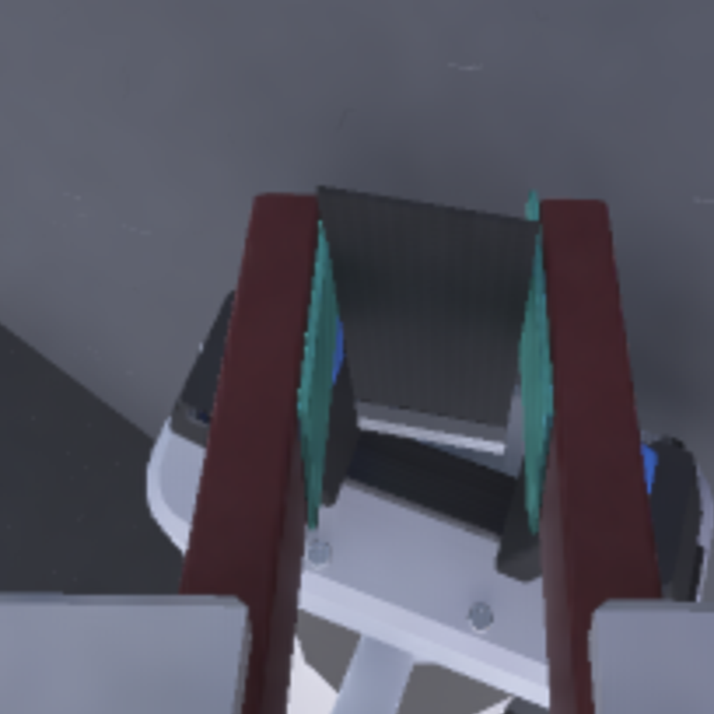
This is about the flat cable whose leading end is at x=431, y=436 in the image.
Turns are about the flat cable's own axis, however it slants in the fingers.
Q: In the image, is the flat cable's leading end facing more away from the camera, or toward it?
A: away

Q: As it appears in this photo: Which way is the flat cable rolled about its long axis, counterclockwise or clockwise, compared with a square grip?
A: clockwise
